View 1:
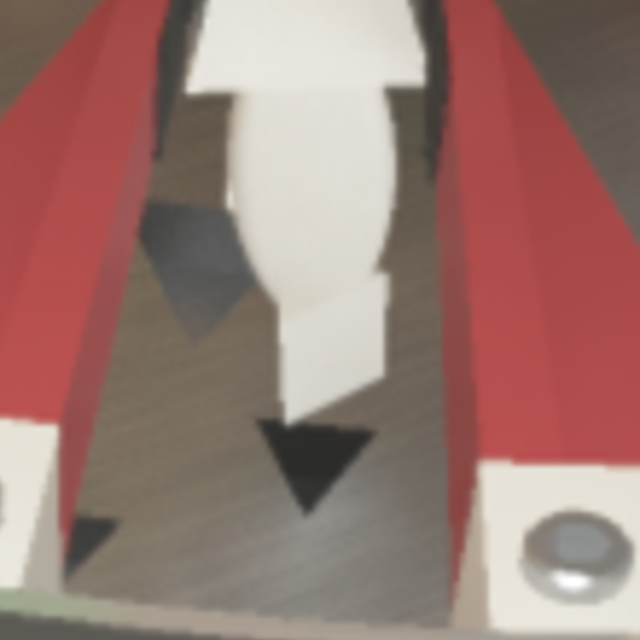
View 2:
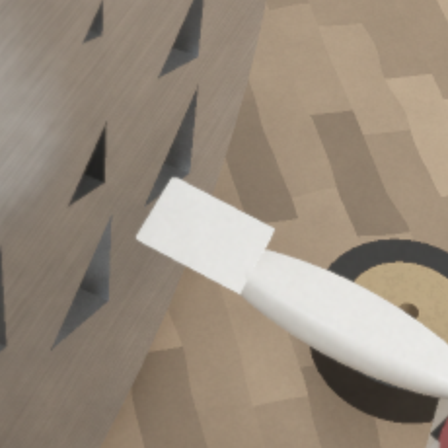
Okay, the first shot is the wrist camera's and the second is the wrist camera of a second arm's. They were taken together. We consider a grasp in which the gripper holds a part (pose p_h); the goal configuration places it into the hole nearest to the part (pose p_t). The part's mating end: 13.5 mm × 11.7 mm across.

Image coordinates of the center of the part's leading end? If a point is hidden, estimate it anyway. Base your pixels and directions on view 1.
(317, 379)

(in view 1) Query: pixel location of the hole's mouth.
(313, 455)

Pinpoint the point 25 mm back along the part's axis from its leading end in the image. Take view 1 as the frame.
(313, 238)

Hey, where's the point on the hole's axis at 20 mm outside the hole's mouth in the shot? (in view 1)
(323, 376)

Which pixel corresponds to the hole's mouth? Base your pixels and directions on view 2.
(93, 170)

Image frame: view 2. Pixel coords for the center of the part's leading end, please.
(150, 218)

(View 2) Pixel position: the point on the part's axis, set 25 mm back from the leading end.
(287, 290)

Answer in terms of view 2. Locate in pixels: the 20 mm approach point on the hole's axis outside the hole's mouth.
(203, 214)

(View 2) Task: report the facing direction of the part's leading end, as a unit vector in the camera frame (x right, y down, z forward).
[-0.88, -0.45, 0.15]

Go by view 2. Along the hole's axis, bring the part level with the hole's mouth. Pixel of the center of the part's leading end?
(88, 192)

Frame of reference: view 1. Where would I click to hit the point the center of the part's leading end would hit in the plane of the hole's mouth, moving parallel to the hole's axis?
(311, 425)

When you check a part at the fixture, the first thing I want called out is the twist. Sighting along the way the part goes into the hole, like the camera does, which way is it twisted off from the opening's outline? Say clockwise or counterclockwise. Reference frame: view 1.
clockwise

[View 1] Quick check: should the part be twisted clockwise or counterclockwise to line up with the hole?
counterclockwise

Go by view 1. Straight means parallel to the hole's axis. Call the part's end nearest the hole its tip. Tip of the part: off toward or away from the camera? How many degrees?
Toward, 8°

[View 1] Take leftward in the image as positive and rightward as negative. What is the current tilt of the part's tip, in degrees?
-5°

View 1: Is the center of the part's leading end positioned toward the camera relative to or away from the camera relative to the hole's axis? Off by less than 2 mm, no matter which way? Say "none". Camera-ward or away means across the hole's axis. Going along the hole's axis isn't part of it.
away

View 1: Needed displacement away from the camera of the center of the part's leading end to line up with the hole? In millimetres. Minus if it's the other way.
-4

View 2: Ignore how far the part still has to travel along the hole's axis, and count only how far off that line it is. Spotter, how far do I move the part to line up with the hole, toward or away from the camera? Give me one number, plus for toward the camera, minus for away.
+2 mm

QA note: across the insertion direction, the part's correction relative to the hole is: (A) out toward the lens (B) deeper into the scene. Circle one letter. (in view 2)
A

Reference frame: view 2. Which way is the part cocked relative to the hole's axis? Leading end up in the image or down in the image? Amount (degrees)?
6 degrees up
